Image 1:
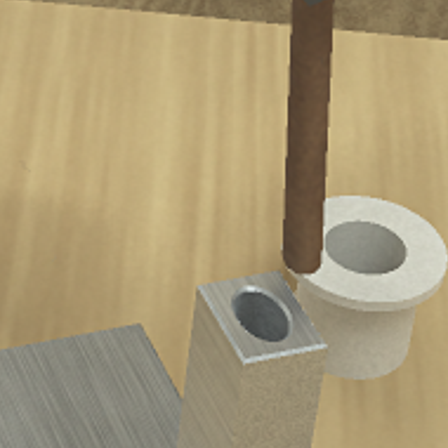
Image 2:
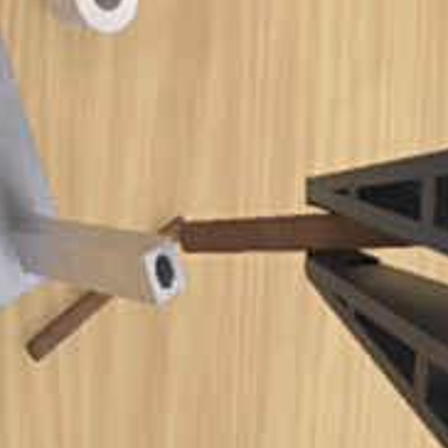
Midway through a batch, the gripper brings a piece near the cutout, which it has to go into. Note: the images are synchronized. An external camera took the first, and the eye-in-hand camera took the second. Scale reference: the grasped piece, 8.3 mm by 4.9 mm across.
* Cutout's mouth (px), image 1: (262, 313)
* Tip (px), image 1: (302, 256)
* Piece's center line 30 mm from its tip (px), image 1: (311, 42)
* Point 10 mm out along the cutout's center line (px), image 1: (271, 250)
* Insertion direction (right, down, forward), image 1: [-0.04, 0.82, 0.57]
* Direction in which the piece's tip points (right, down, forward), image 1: [0.03, 0.89, 0.45]
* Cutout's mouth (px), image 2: (165, 271)
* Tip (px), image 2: (185, 237)
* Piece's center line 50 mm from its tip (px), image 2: (342, 231)
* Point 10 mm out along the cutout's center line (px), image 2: (194, 276)
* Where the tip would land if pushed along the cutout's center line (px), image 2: (179, 236)
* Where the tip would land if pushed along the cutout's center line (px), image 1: (299, 270)
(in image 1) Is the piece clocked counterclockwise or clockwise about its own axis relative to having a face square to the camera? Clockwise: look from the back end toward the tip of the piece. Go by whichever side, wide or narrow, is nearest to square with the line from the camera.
Counterclockwise
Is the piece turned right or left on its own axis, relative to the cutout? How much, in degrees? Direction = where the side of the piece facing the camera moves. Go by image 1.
Left, 20 deg
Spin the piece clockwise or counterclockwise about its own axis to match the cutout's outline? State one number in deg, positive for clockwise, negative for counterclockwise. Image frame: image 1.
-20
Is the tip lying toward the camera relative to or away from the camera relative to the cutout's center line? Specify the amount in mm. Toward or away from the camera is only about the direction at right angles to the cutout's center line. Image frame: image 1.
Away, 9.1 mm
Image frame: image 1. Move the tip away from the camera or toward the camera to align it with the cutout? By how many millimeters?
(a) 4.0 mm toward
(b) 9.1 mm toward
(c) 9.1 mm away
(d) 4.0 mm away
b
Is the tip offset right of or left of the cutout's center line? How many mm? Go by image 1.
Right, 3.8 mm
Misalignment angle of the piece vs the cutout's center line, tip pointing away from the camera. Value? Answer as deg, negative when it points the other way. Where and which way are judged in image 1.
-7
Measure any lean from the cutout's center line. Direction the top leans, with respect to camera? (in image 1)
Away from the camera.
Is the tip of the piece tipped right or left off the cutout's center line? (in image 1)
Right
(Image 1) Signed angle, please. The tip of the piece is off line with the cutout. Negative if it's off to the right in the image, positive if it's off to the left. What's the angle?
-5°
